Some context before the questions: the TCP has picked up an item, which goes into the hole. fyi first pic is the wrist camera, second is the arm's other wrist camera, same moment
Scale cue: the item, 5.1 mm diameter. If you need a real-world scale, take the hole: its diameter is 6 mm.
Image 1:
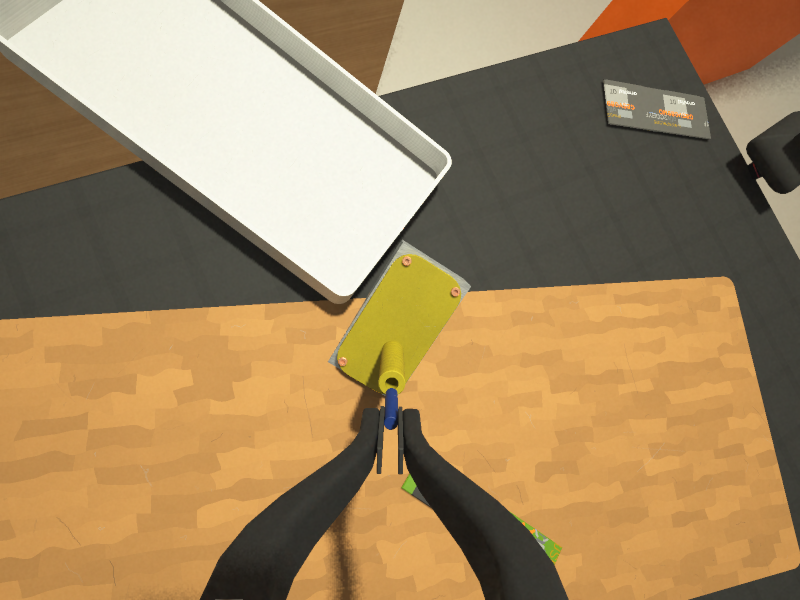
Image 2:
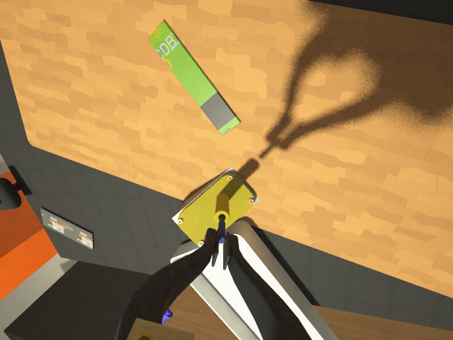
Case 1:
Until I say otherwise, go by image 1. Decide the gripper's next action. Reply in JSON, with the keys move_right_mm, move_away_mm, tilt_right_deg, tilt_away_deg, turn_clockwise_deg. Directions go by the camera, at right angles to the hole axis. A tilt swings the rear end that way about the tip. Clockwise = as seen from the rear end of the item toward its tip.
{"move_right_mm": 0.0, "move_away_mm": -0.1, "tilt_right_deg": 0, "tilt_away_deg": 0, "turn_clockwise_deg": 0}
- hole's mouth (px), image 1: [391, 383]
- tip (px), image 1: [391, 393]
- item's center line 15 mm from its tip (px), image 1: [391, 408]
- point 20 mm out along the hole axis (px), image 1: [391, 402]
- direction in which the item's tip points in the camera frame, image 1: [-0.01, -0.19, 0.98]
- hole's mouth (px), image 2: [221, 217]
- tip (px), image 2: [221, 223]
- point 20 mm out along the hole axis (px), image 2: [221, 228]
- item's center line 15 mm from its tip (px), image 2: [221, 231]
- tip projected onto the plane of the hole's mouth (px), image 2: [222, 217]
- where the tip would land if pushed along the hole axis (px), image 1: [391, 383]
